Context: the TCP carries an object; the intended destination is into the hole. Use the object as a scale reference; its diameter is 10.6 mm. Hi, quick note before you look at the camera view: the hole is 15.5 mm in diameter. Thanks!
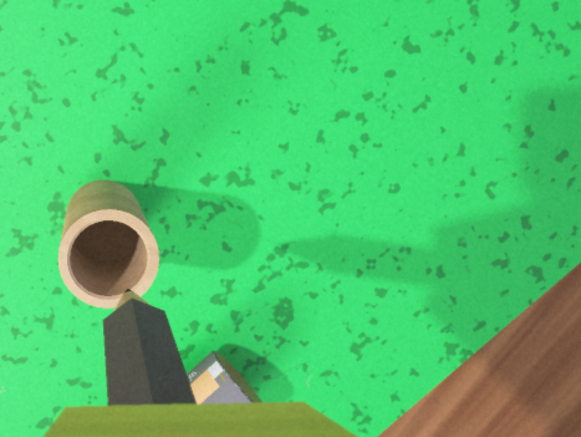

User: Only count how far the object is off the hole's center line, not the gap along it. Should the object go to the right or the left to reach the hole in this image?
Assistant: The left
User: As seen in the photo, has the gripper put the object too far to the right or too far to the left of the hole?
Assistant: It has put it too far to the right.
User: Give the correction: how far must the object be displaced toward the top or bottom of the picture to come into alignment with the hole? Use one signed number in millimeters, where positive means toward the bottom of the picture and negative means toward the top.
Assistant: -1.8 mm
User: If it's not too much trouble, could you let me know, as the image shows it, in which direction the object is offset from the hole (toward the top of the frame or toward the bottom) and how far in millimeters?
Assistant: Toward the bottom of the frame, 1.8 mm
